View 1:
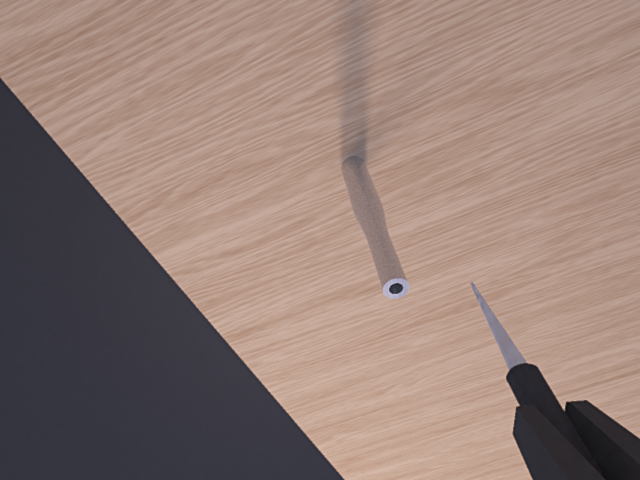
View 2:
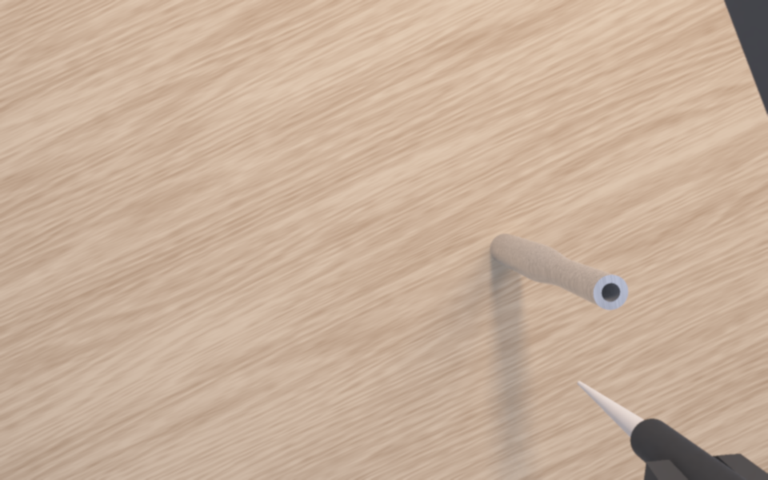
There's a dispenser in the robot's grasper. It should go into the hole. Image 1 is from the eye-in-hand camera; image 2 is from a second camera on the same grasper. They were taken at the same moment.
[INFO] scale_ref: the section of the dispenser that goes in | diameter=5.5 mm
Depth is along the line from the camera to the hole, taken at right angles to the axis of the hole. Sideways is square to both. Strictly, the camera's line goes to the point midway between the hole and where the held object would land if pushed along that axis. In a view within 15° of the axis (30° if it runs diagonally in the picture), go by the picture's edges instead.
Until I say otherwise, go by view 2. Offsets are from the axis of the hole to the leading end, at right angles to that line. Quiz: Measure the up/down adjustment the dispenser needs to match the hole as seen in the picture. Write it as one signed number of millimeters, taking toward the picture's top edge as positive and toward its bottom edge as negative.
+28 mm

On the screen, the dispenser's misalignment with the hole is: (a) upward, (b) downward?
(b) downward

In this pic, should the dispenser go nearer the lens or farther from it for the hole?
Farther

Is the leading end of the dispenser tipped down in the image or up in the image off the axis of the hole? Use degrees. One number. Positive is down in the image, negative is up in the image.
2.0

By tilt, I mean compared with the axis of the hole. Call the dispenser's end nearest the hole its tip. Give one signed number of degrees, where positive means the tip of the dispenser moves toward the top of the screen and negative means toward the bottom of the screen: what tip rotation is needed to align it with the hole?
2.0
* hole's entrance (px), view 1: (396, 288)
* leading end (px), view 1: (471, 283)
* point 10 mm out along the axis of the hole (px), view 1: (401, 305)
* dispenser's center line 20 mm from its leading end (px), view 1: (496, 327)
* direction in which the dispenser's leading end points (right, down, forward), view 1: [-0.07, -0.59, 0.80]
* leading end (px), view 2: (579, 383)
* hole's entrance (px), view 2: (610, 292)
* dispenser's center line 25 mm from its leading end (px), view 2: (623, 417)
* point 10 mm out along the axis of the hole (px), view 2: (626, 298)
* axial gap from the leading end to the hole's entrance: 2.2 cm
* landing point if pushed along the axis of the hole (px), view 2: (550, 357)
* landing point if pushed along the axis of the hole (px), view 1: (449, 246)
